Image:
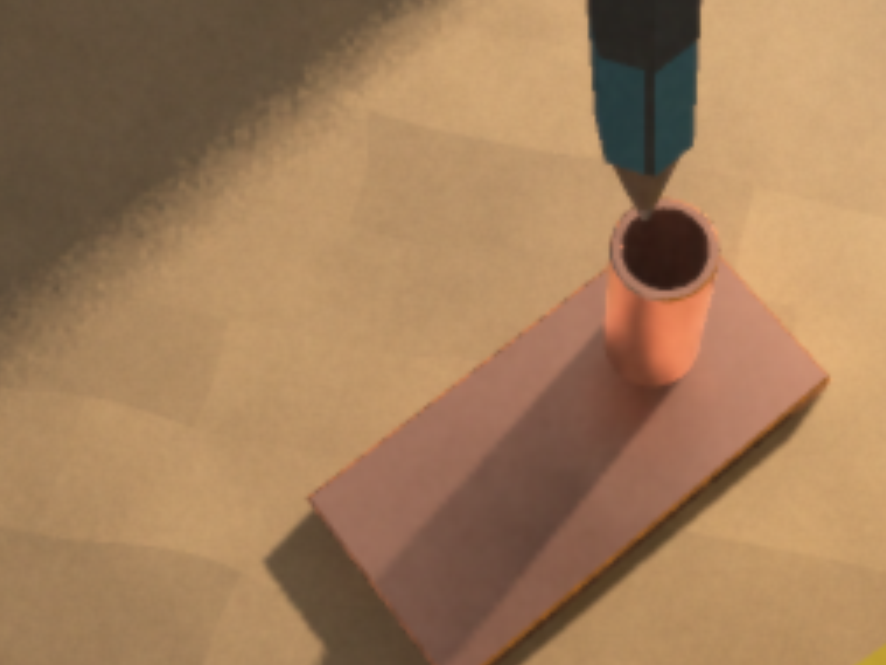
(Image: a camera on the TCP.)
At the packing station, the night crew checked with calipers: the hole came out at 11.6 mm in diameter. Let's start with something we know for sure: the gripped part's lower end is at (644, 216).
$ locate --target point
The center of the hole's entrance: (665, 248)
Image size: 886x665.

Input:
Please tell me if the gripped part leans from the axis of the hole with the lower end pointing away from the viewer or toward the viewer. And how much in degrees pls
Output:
toward, 1°

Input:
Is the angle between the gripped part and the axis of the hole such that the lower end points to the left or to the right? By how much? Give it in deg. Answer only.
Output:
right, 3°

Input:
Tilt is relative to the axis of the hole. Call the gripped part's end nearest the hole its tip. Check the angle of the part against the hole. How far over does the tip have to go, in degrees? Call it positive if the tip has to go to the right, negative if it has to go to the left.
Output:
-3°

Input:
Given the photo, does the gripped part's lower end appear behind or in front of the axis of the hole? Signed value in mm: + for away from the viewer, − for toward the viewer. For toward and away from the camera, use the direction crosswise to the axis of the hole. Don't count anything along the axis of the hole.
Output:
-4.1

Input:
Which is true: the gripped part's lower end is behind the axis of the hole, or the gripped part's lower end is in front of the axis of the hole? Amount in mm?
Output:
in front, 4.1 mm
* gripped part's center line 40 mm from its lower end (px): (643, 46)
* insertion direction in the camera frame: [-0.04, 0.41, 0.91]
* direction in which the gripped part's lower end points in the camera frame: [0.00, 0.44, 0.90]
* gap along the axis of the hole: 20.0 mm
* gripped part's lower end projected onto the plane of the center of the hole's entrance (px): (638, 275)
